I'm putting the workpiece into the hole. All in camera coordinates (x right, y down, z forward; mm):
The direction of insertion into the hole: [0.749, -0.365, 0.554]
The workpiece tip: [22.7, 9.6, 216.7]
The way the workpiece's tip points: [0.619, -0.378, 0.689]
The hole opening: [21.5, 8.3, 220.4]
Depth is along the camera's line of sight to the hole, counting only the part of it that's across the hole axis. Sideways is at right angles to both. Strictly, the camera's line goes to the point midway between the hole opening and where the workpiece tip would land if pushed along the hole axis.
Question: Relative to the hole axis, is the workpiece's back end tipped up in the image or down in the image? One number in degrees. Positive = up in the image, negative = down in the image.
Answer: -5

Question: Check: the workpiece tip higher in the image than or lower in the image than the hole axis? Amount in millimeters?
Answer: lower, 2 mm

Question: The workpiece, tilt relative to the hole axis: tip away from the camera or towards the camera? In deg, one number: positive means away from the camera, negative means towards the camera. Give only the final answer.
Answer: 10

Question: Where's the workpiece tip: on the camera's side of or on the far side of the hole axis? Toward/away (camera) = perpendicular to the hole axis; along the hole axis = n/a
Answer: camera's side
